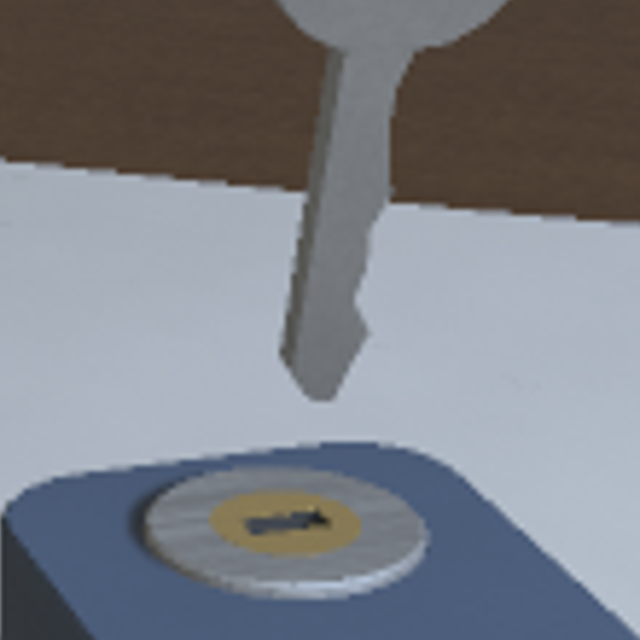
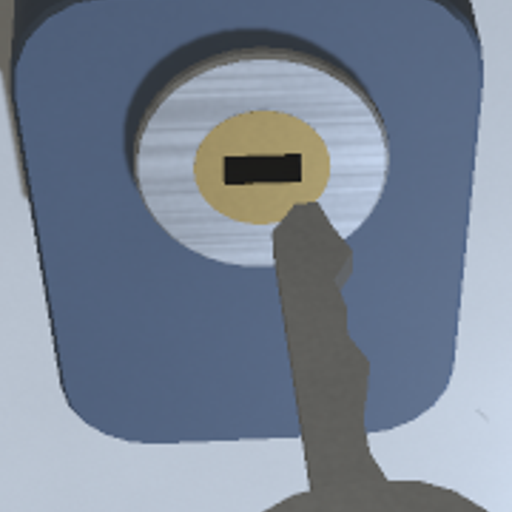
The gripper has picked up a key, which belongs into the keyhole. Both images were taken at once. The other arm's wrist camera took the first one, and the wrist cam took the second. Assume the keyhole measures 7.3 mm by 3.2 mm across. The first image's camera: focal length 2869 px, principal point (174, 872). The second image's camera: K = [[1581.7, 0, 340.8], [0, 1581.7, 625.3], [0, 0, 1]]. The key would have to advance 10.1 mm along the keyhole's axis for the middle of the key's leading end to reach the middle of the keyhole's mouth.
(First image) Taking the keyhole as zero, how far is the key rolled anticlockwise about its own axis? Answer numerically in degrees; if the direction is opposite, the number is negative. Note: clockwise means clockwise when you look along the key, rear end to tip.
1
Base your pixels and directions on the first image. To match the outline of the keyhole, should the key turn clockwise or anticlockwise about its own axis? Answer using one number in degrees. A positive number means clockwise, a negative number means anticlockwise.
1
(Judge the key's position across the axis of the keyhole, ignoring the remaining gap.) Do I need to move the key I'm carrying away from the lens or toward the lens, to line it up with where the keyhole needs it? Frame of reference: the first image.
I need to move it toward the lens.
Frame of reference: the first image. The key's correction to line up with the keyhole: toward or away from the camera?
Toward
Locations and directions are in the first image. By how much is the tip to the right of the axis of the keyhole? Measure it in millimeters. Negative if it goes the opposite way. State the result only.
2
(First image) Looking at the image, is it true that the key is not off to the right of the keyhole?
No
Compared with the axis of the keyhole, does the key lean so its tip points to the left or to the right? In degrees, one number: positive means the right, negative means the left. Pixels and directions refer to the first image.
-6
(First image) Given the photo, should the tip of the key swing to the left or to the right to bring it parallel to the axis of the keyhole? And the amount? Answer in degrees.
right, 6°
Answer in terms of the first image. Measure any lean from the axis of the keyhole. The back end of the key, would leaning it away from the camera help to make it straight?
Yes
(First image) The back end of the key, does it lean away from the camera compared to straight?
No
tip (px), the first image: (316, 393)
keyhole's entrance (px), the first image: (285, 522)
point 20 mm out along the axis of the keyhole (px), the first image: (298, 295)
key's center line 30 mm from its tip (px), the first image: (377, 46)
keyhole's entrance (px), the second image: (262, 169)
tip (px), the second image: (306, 214)
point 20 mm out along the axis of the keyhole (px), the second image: (274, 315)
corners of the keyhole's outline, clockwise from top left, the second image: (222, 156), (301, 153), (301, 182), (224, 184)
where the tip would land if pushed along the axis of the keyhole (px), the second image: (298, 142)
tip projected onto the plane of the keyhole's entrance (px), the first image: (310, 504)
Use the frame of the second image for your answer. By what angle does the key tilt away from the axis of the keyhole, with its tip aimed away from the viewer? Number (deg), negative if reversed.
-7
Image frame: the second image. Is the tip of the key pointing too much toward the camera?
Yes
